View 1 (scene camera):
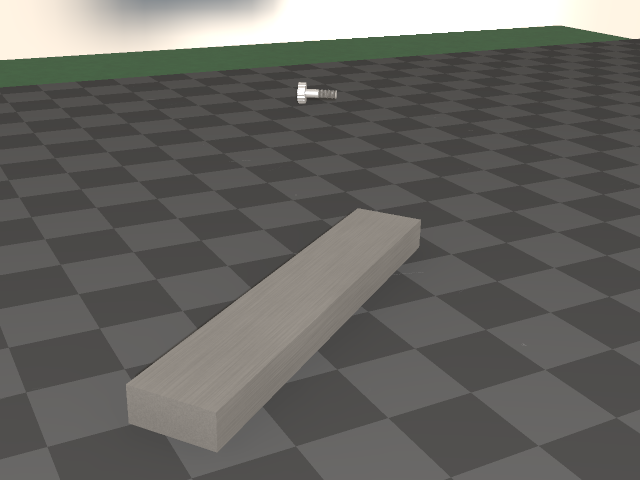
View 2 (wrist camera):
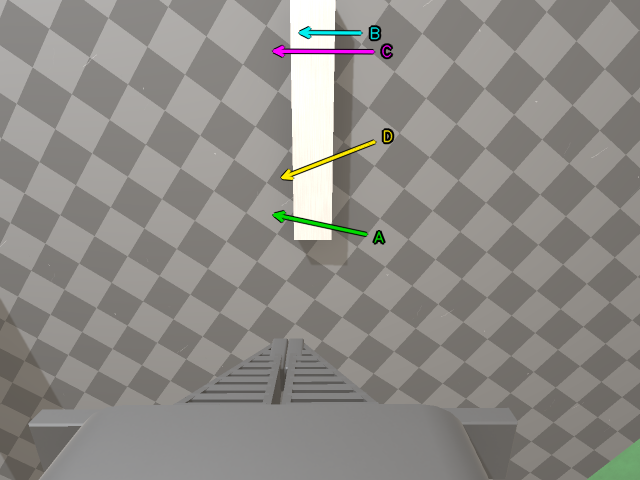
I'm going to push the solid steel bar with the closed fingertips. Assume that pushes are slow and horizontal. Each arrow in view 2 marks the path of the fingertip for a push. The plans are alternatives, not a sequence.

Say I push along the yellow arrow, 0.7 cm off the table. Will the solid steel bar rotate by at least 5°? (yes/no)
yes

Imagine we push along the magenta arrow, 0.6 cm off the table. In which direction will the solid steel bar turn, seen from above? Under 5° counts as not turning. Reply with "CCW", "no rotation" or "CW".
CCW

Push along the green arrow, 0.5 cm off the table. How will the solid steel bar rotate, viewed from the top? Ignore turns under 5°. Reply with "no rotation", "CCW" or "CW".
CW
